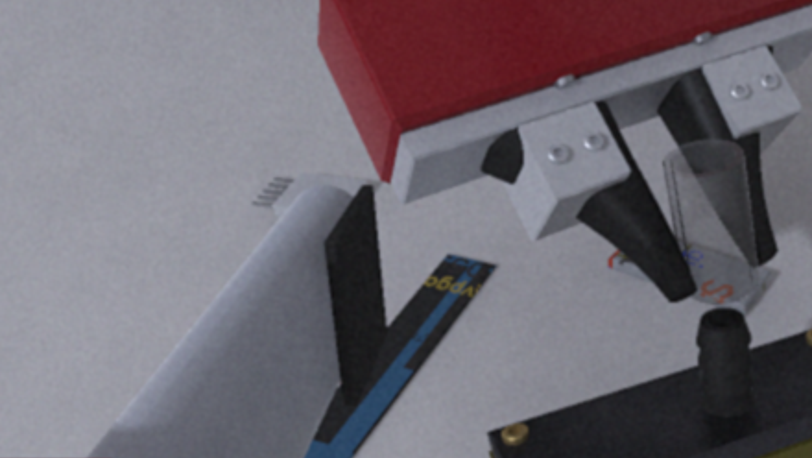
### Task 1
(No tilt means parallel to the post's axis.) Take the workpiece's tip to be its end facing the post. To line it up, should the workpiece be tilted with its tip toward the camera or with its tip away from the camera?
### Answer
Tilt it 2.4° with its tip toward the camera.
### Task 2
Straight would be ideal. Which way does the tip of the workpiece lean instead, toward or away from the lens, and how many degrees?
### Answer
Away from the lens, 2.4°
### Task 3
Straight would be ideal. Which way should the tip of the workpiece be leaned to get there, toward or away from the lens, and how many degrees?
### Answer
Toward the lens, 2.4°
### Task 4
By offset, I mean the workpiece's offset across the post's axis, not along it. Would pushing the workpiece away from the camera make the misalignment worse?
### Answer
No
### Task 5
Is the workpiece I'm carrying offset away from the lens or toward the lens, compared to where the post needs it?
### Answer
It's offset toward the lens.
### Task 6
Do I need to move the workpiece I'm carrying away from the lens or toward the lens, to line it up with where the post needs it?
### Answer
I need to move it away from the lens.
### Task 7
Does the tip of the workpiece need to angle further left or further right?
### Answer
Further left
